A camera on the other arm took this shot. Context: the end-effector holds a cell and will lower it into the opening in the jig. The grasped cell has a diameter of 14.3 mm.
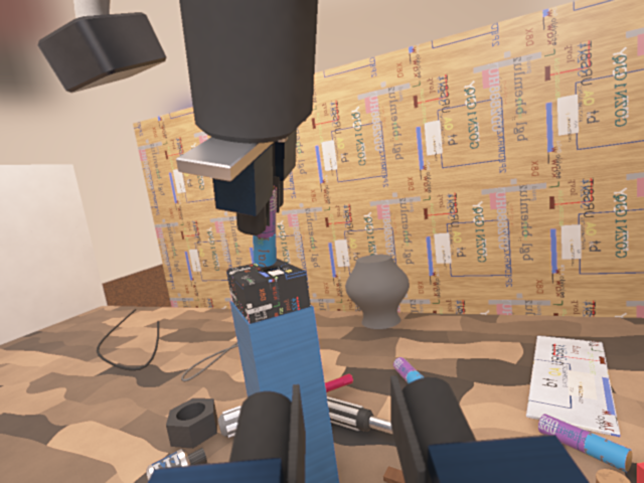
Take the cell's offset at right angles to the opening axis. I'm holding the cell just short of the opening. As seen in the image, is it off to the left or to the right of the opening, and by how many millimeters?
To the left, 2.7 mm
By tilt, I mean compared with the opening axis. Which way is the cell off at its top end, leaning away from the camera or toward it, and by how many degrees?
Toward the camera, 26°
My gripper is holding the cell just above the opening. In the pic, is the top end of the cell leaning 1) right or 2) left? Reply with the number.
1
